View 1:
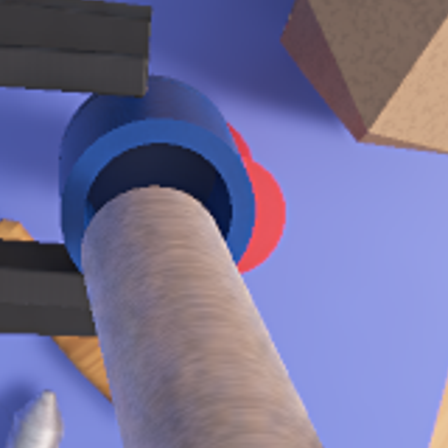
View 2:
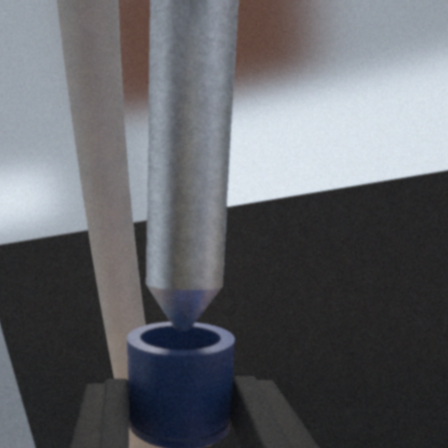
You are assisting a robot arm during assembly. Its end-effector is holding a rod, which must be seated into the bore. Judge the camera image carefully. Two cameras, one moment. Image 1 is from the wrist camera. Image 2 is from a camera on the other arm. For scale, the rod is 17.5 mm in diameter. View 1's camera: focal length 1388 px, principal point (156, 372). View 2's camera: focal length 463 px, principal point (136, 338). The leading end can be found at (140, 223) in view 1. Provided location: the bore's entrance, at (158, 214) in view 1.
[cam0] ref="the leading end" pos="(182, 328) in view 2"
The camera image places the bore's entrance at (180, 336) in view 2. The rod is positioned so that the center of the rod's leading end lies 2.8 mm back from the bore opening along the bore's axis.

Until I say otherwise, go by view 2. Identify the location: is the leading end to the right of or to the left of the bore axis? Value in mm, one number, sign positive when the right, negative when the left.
0.5
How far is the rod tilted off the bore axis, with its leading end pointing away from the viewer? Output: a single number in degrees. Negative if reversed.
-4
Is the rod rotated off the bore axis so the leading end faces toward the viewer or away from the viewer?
Toward
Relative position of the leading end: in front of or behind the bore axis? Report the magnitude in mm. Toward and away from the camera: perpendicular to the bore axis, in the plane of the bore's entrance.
In front, 2.5 mm
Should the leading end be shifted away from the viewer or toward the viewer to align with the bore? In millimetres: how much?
Away, 2.5 mm
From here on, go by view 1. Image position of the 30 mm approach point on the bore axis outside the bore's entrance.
(177, 303)
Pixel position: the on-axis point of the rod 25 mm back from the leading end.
(168, 302)
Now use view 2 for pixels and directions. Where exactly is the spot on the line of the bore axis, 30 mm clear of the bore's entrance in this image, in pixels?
(182, 208)
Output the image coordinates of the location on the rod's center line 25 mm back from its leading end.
(186, 219)
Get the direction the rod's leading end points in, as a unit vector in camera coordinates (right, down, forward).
[-0.01, 0.97, 0.25]
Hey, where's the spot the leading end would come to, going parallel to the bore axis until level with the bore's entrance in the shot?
(182, 340)
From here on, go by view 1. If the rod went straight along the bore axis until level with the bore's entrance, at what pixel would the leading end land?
(139, 215)
